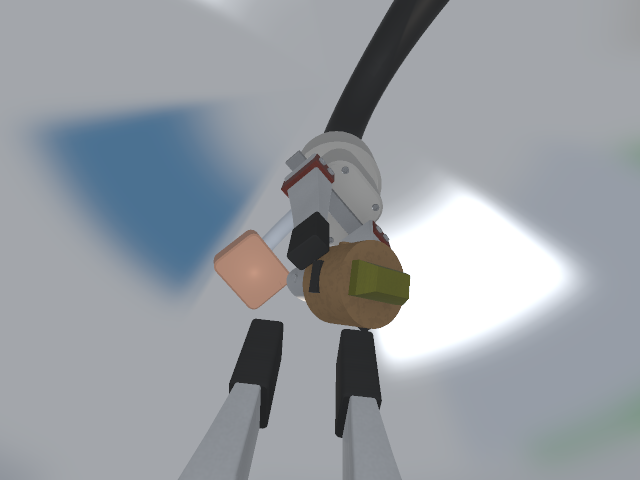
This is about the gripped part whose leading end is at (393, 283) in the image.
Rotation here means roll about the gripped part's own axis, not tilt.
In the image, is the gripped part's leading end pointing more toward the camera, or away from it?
Toward
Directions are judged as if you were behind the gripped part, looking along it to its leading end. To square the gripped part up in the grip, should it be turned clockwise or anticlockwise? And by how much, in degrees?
29° anticlockwise
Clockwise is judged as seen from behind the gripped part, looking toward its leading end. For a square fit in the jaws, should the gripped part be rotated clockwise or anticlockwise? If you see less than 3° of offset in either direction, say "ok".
Anticlockwise
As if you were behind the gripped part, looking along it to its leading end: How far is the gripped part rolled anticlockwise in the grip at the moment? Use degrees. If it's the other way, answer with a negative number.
-29
